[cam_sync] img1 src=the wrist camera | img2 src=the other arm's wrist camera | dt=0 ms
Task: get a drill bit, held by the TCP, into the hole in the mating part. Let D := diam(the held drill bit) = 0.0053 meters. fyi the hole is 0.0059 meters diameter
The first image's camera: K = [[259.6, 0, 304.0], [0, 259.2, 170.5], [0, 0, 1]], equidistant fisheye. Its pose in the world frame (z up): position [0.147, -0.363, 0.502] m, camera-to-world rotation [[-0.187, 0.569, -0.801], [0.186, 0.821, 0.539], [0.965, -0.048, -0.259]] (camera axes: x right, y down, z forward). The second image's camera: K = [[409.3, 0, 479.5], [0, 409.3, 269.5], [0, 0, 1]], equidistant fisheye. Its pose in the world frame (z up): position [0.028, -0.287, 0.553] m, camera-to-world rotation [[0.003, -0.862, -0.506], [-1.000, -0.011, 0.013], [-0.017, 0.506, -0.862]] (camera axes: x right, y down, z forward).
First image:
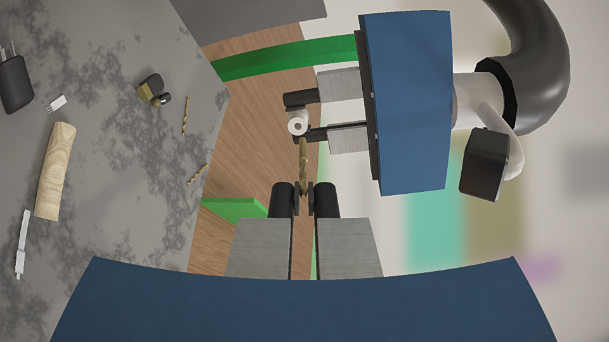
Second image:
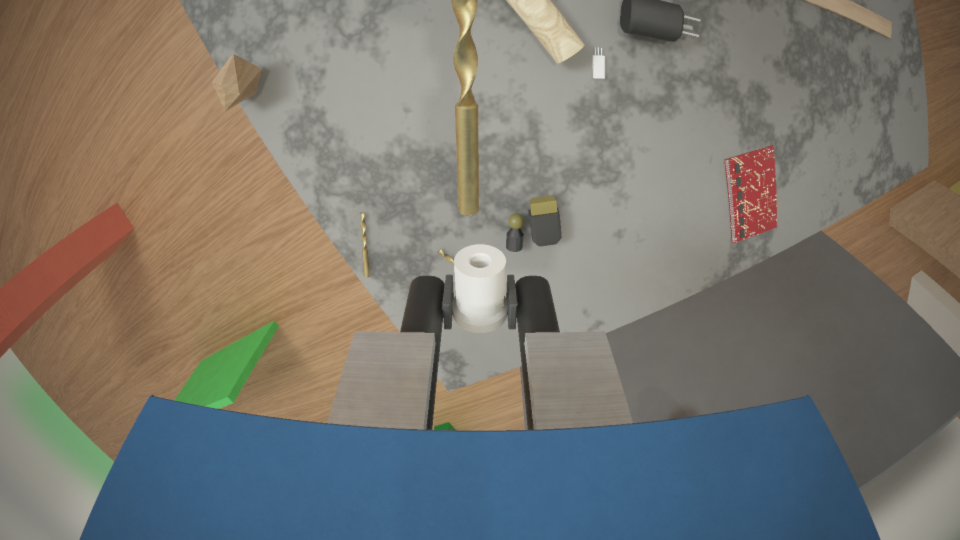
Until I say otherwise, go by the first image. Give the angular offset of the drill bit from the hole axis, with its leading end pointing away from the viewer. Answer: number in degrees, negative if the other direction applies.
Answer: 0

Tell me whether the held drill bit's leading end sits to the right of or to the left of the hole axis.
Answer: Right

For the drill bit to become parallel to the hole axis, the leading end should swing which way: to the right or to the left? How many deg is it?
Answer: Right, 1°

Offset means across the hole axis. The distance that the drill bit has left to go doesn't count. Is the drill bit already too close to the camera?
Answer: No

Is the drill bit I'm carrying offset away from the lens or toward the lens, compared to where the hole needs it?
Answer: It's offset away from the lens.
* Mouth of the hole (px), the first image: (297,126)
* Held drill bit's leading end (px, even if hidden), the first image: (302,140)
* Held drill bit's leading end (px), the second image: (469,211)
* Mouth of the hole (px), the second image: (480,260)
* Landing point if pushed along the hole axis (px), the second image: (470,267)
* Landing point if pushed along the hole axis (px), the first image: (302,129)
